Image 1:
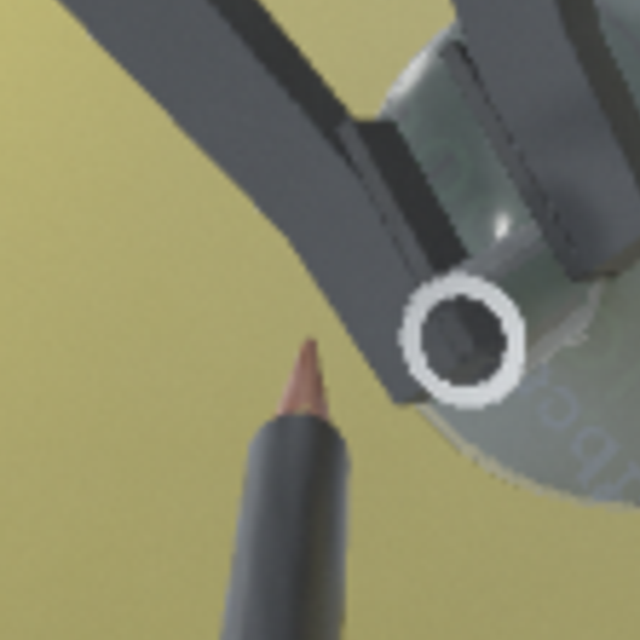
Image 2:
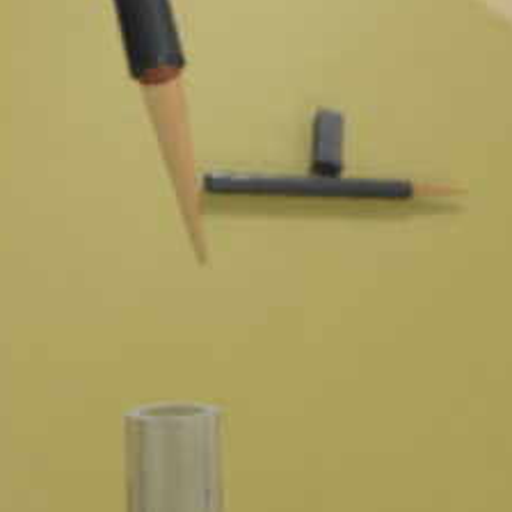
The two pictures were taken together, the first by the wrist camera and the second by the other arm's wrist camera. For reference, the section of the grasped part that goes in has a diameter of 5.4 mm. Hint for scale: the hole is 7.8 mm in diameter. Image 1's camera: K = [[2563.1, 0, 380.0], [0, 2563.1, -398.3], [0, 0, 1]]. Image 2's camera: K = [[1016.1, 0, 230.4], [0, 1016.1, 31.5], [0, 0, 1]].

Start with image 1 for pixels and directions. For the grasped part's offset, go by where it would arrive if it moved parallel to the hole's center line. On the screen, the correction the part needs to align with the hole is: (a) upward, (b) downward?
(b) downward

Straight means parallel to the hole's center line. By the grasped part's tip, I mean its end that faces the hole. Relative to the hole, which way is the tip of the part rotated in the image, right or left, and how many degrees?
Left, 19 degrees

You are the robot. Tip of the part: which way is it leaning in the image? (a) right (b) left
b

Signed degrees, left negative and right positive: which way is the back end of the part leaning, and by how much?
+19°

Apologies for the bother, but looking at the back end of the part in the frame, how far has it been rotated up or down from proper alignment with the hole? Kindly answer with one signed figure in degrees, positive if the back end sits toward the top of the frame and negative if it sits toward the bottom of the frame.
-5°

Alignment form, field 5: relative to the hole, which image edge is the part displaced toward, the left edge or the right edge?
Left edge

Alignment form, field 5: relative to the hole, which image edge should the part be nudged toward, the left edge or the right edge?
Right edge
